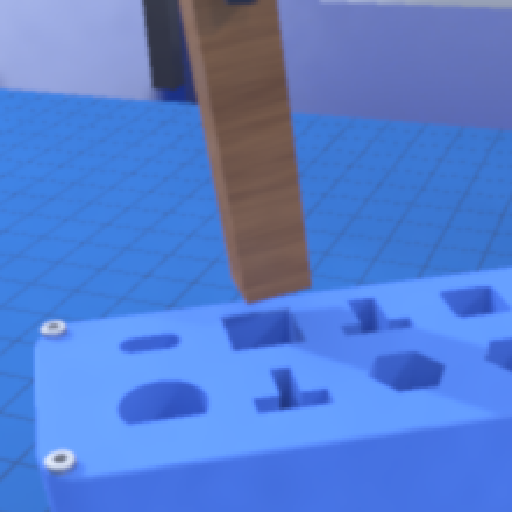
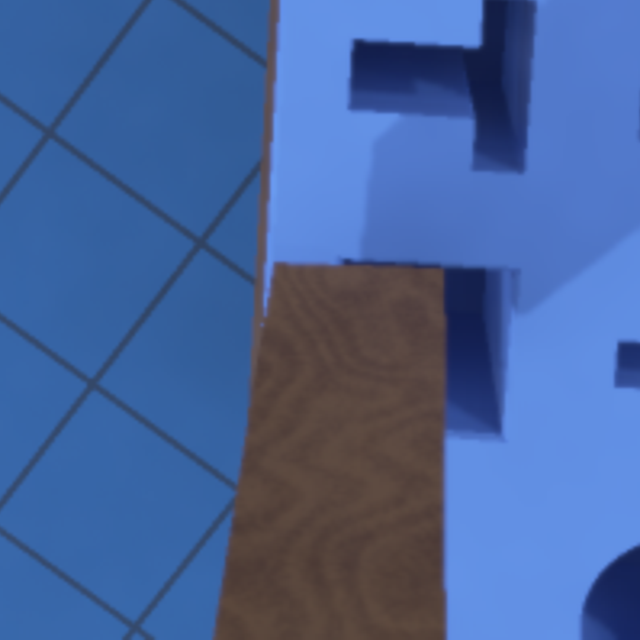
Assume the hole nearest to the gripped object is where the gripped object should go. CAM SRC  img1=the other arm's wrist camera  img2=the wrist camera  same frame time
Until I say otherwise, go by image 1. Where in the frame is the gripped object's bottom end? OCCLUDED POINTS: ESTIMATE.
(271, 284)

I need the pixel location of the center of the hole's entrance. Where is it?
(262, 328)

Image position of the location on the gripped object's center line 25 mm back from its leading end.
(255, 185)

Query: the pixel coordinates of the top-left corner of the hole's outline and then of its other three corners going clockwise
(222, 317), (288, 308), (304, 341), (234, 350)

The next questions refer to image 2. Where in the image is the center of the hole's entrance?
(422, 349)

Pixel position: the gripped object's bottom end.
(358, 339)

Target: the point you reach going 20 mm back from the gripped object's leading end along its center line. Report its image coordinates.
(350, 451)

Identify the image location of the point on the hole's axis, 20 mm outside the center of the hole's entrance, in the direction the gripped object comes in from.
(429, 435)

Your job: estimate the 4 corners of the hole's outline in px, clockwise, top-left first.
(342, 260), (514, 273), (503, 437), (332, 423)

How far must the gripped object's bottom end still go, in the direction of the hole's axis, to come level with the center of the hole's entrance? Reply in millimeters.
8.5 mm

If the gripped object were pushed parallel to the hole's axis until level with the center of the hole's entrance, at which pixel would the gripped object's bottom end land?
(358, 307)

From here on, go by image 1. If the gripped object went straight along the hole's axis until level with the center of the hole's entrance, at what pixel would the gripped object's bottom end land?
(271, 314)

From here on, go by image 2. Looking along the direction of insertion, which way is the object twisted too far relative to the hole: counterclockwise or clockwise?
counterclockwise

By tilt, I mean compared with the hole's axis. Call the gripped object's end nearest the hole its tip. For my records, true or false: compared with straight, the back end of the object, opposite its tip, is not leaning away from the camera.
False

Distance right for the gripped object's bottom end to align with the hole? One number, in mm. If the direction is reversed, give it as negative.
6.7

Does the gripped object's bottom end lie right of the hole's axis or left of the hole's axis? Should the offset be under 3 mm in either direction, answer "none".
left

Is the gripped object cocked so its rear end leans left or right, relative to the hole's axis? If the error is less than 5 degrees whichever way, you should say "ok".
ok

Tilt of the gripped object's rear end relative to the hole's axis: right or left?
left

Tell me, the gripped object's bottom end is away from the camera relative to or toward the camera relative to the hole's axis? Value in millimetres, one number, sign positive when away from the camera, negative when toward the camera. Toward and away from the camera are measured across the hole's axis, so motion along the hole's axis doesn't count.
-4.8

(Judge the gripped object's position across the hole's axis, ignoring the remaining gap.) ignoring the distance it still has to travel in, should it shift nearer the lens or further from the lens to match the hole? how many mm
further from the lens, 4.8 mm

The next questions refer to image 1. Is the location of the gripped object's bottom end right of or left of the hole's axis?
right

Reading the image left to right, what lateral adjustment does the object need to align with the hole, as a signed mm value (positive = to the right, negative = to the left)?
-2.7 mm
